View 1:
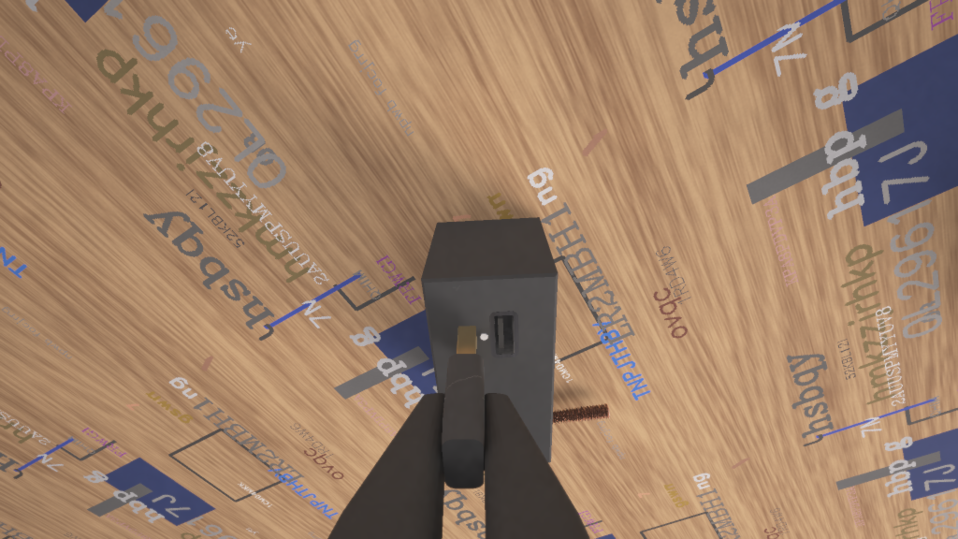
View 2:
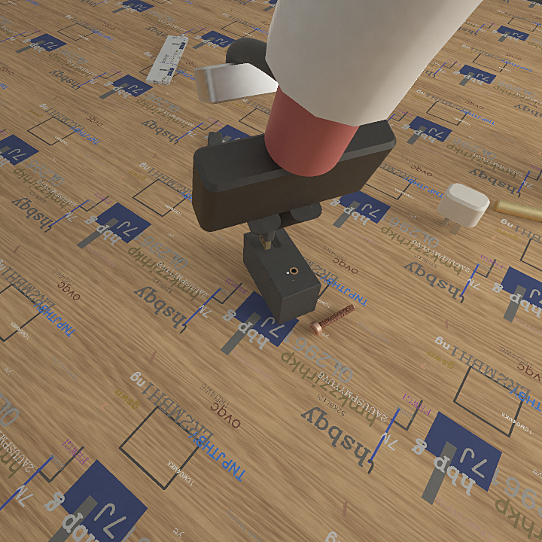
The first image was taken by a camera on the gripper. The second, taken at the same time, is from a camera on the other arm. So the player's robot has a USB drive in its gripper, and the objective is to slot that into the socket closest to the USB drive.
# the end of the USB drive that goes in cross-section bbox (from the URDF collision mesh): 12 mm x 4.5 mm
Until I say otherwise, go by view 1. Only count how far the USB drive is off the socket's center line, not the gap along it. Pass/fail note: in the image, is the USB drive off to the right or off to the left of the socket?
Off to the left

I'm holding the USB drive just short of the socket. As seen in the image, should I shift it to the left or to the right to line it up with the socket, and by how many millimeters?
To the right, 9.5 mm

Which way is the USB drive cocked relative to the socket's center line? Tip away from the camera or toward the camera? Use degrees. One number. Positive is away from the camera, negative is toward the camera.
-2

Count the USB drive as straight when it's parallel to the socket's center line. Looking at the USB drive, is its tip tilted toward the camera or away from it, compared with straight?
toward

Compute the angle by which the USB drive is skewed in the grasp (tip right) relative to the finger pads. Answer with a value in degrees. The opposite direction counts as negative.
-1

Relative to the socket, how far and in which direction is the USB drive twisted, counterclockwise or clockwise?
It's twisted 3° clockwise.

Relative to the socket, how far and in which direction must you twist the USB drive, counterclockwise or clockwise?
Twist it 3° counterclockwise.

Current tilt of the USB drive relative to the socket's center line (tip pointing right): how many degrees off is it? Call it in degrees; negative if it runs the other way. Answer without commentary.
-1

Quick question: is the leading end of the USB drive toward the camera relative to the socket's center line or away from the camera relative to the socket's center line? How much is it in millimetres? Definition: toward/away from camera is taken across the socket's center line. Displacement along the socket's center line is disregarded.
Away, 1.2 mm

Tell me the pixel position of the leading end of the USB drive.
(467, 343)

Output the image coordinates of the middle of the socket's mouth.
(504, 335)

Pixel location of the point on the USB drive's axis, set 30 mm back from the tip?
(464, 446)

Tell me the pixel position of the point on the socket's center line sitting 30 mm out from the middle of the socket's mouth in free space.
(511, 429)

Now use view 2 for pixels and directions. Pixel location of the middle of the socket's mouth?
(274, 241)

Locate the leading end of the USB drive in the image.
(264, 243)

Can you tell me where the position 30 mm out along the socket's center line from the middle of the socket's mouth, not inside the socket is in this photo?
(277, 214)

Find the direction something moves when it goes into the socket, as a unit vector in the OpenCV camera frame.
[-0.05, 0.60, 0.80]

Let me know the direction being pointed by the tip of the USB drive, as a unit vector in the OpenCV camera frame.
[-0.08, 0.57, 0.82]

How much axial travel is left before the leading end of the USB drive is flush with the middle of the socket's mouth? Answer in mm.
1.9 mm

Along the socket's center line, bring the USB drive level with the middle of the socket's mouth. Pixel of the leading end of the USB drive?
(264, 245)

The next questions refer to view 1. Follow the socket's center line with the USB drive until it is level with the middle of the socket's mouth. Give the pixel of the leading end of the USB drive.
(468, 339)
